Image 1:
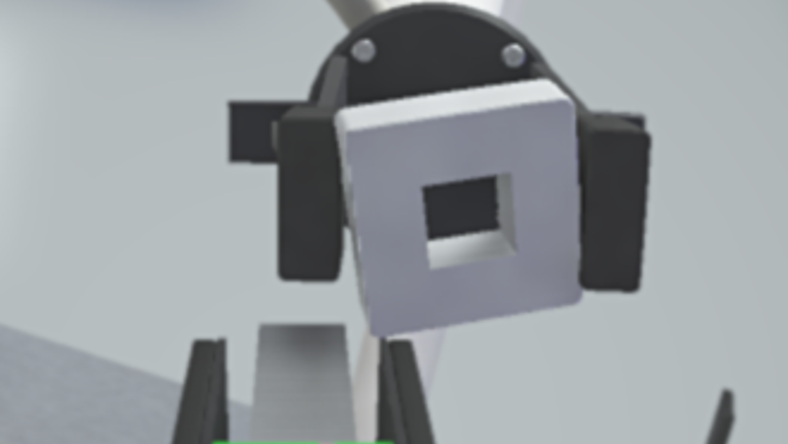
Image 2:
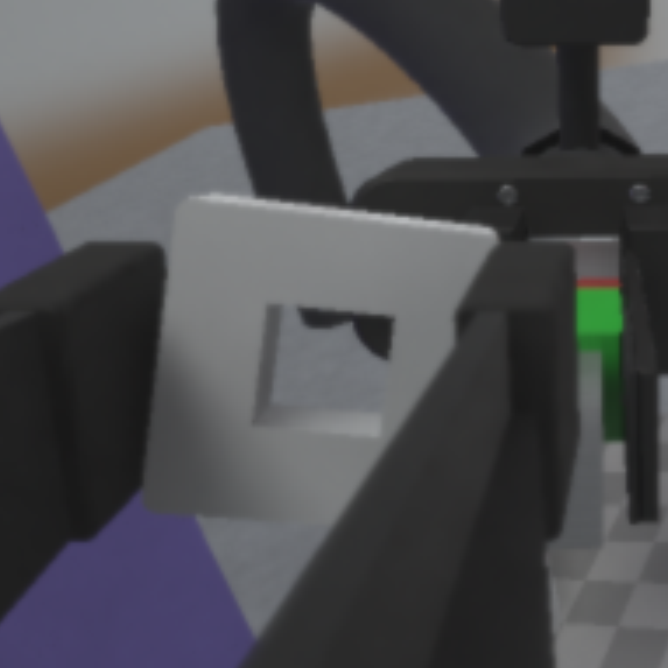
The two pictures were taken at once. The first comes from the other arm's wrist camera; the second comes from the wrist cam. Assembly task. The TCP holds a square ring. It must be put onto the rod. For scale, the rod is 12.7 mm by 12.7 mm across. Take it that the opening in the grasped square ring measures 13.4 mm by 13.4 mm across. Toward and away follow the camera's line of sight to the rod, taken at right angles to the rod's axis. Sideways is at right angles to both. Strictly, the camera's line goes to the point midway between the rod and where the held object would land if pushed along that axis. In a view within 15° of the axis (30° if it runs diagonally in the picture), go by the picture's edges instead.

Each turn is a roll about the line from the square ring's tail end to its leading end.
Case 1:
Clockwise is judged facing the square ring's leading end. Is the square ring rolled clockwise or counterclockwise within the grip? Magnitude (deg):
8 degrees counterclockwise

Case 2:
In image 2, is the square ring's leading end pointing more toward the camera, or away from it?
away

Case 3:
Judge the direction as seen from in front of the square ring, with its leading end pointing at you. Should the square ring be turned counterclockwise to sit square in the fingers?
no

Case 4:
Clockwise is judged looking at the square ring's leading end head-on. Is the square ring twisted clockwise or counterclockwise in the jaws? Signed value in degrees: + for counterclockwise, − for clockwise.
8

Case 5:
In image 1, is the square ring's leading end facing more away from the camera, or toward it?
toward
